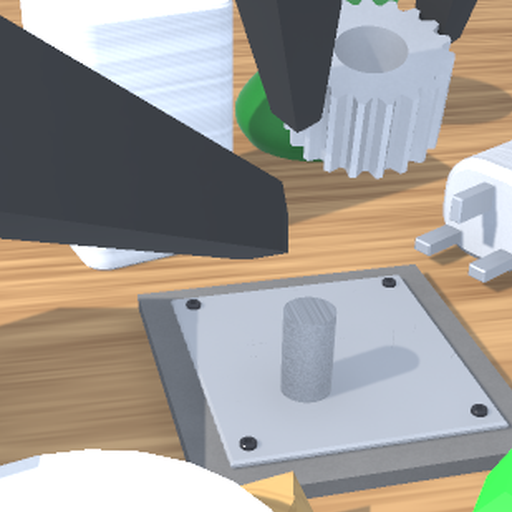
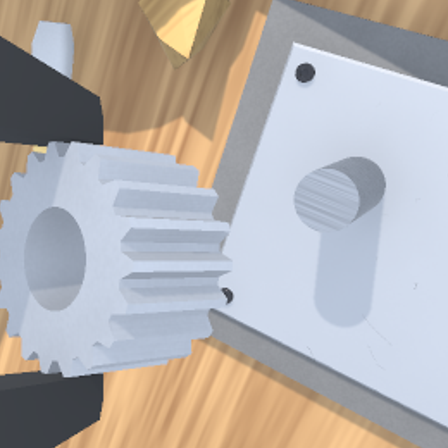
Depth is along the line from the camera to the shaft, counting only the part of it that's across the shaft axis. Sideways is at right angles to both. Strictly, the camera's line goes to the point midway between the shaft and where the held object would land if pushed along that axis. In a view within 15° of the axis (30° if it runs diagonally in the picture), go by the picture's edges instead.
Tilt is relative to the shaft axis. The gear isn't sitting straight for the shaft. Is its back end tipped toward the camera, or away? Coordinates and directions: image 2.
Away

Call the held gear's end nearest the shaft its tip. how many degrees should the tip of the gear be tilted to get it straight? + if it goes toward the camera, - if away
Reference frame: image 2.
-9.7°

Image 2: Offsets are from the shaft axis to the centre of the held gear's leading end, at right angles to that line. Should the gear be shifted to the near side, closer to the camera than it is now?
Yes

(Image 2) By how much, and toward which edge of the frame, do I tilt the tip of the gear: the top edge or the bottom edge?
17.5° toward the top edge
